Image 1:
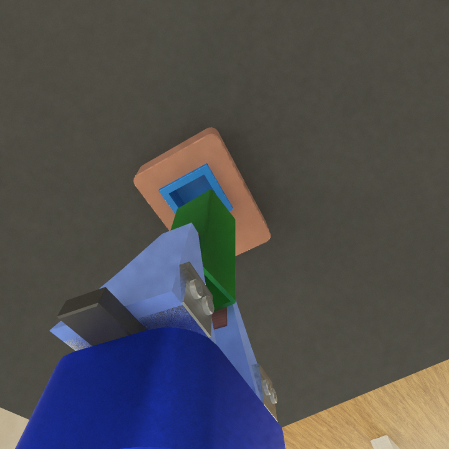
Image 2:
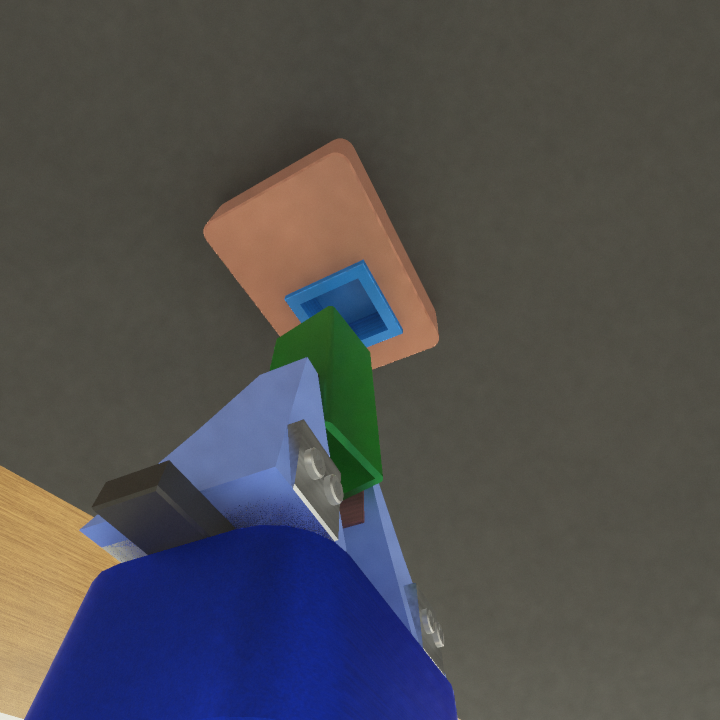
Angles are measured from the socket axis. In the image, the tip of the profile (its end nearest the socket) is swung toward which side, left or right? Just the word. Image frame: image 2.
left
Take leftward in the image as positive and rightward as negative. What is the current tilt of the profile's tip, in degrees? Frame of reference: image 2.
4°
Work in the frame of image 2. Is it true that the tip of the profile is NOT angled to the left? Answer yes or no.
no
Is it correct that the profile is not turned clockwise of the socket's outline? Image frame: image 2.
Yes
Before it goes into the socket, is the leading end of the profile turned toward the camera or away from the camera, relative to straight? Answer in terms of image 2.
away
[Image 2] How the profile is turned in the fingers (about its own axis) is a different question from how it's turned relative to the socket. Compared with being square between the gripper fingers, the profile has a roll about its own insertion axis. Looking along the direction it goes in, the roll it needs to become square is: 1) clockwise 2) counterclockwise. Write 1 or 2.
1
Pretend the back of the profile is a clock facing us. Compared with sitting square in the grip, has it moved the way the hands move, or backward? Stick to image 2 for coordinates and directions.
It has moved backward, 10°.
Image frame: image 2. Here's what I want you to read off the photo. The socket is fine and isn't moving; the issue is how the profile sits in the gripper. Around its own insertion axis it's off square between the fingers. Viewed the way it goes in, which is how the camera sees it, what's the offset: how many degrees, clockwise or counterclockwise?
10 degrees counterclockwise
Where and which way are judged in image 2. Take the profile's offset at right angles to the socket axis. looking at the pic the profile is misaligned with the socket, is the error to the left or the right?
to the left
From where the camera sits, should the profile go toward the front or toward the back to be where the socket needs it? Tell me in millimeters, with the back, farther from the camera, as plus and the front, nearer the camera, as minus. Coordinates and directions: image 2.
-1.2 mm
